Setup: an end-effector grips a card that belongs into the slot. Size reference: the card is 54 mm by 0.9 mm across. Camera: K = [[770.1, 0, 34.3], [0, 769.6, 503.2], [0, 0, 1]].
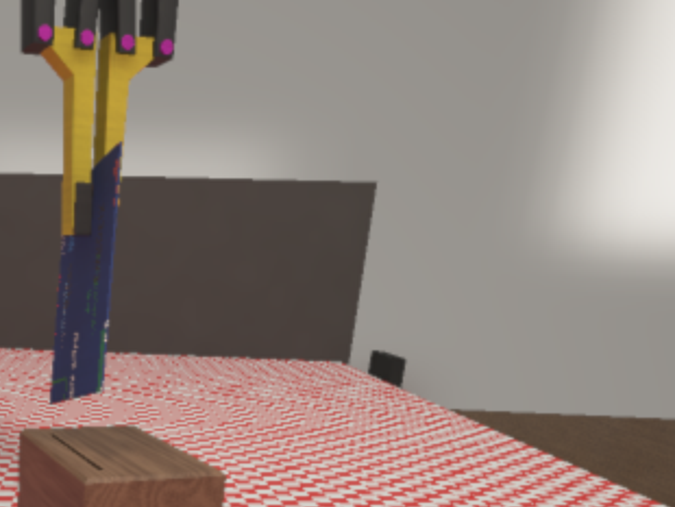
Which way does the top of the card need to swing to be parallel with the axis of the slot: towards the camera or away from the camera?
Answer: Towards
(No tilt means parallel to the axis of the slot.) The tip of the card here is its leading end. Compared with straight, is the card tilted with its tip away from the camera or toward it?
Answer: It's tilted with its tip toward the camera.
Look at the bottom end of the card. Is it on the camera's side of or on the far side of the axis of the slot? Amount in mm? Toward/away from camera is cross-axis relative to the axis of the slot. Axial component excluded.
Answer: Unclear from this view: somewhere between 10 mm to the far side and 24 mm to the far side. A closer look or another angle would help.
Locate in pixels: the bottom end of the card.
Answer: (73, 398)
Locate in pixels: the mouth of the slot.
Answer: (73, 450)
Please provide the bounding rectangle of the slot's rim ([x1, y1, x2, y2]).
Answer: [48, 434, 103, 470]
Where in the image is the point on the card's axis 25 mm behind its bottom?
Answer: (79, 332)
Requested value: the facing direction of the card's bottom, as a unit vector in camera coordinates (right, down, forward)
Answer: [-0.08, 1.00, 0.02]
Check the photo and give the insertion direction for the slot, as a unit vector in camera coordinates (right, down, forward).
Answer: [-0.03, 0.95, 0.31]
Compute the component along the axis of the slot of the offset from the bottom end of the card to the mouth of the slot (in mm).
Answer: 17
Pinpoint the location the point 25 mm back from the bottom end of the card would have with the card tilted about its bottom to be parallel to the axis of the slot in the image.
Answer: (77, 331)
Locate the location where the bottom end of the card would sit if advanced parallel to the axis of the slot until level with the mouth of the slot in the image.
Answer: (71, 442)
